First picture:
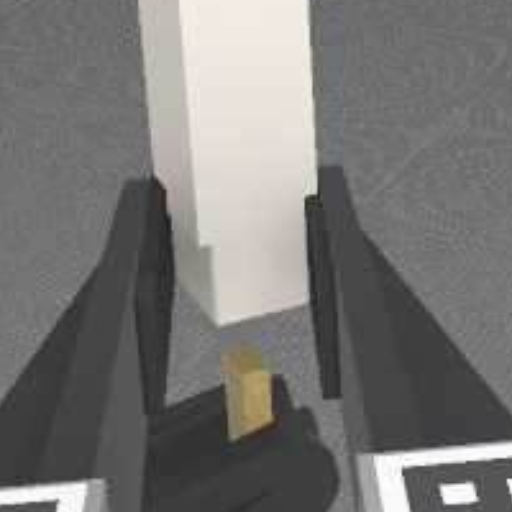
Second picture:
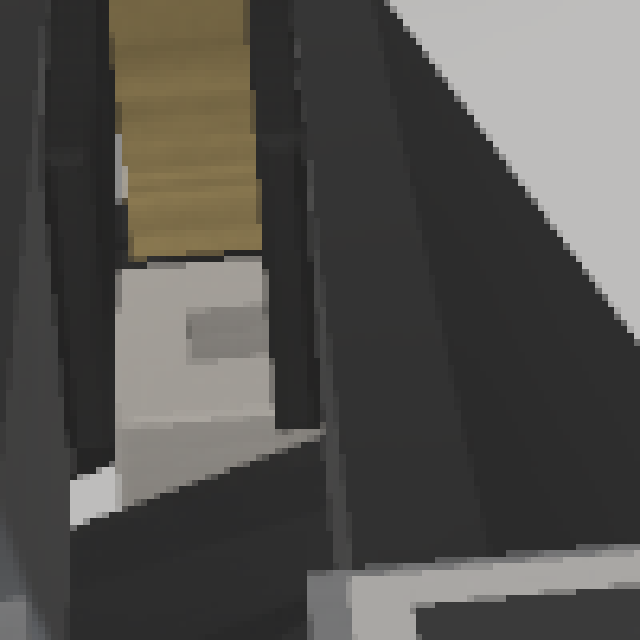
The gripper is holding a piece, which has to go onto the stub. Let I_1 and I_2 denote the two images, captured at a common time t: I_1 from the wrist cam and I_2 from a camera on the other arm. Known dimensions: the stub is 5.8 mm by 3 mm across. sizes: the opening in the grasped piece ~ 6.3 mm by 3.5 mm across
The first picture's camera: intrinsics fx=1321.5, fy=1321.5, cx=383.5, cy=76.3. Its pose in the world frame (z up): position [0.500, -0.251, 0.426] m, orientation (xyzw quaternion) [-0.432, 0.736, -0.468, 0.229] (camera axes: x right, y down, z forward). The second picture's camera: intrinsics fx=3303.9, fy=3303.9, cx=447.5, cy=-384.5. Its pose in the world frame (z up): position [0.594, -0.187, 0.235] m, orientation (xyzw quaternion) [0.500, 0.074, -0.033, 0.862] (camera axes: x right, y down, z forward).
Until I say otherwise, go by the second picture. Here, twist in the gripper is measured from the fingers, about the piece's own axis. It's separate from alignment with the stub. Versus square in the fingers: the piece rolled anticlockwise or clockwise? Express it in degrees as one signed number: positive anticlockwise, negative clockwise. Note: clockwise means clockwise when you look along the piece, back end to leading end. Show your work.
Across its leading end, its midline runs from (109, 342) to (399, 318)
Square in the fingers, that would run from (119, 377) to (385, 284)
So it's rolled about 21° anticlockwise
=> 21

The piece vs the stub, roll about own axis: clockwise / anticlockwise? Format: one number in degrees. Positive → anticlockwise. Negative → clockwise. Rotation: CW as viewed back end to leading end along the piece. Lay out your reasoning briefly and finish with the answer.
Across its leading end, its midline runs from (109, 342) to (399, 318)
Matched to the stub, that would run from (109, 342) to (399, 318)
So it's rolled about 0°
=> 0

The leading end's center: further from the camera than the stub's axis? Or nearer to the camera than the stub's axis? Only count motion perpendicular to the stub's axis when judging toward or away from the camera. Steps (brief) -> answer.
The second picture: leading end at (254, 330), stub at (196, 231)
The first picture: leading end at (241, 290), stub at (245, 359)
Let g be the gap along the axis, d the offset away from the second picture's camera, and s the offset to the right in the second picture
s ≈ 2.3 mm
In the second picture it looks 4.8 mm out along the axis: 0.76 g - 0.64 d + 0.01 s = 4.8
In the first picture it looks 0.1 mm across the axis (right is positive): 0.95 d - 0.32 s = 0.1
Solving: g = 7.0 mm, d = 0.9 mm
=> further
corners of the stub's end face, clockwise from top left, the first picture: (222, 351), (248, 343), (269, 367), (242, 375)
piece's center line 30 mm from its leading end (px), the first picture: (222, 21)
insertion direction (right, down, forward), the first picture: [0.03, 0.95, 0.31]
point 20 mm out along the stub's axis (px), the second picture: (223, 554)
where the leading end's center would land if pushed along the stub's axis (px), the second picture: (246, 213)
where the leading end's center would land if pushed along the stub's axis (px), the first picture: (245, 347)

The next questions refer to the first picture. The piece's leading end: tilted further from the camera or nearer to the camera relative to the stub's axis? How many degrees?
0 deg
